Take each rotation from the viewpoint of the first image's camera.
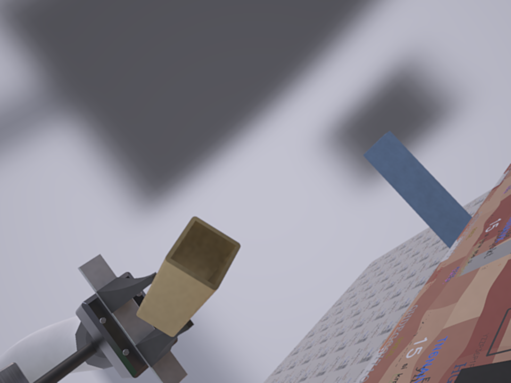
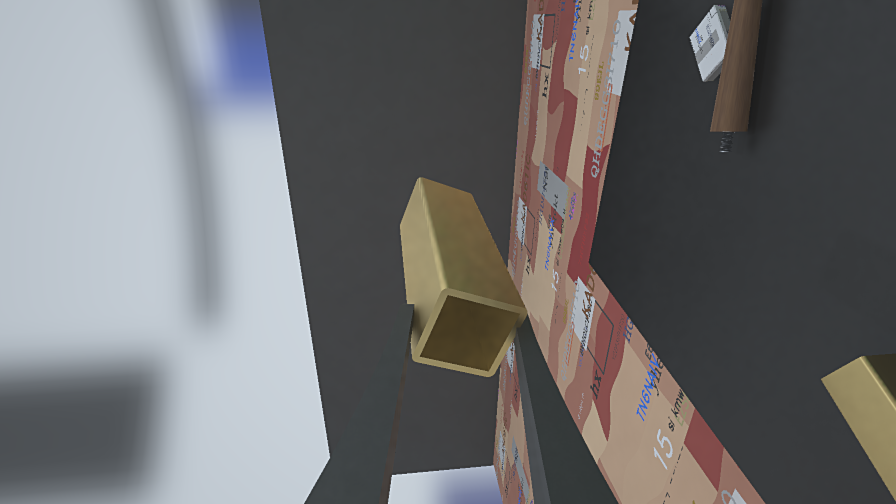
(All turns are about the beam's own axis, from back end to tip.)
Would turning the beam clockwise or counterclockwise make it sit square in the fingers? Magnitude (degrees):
clockwise, 20 degrees
